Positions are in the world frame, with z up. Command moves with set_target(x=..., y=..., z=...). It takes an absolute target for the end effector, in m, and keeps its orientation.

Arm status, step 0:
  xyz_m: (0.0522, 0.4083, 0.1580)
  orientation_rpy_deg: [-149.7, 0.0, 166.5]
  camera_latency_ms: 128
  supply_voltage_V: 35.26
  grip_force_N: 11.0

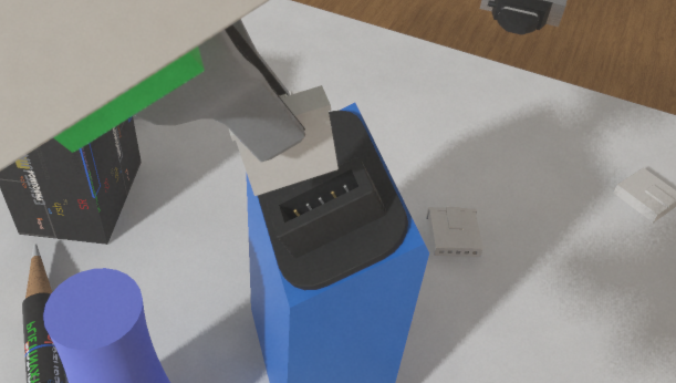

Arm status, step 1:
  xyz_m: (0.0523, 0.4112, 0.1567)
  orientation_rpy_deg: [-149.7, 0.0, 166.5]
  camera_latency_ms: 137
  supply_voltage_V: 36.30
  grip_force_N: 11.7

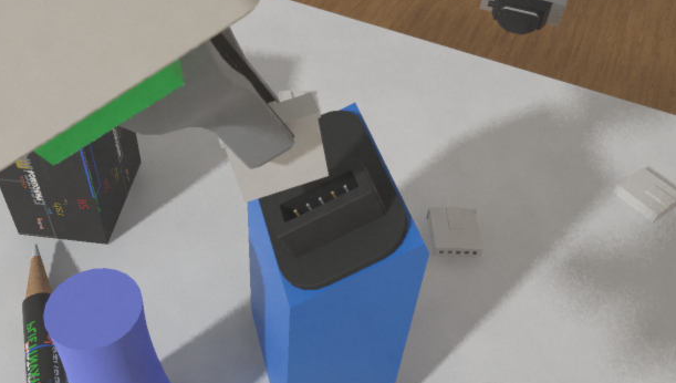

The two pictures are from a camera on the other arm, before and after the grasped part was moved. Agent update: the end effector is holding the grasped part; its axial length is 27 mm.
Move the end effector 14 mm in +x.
set_target(x=0.0663, y=0.4112, z=0.1567)
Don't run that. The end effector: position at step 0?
(0.0522, 0.4083, 0.1580)
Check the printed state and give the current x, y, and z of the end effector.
(0.0523, 0.4112, 0.1567)
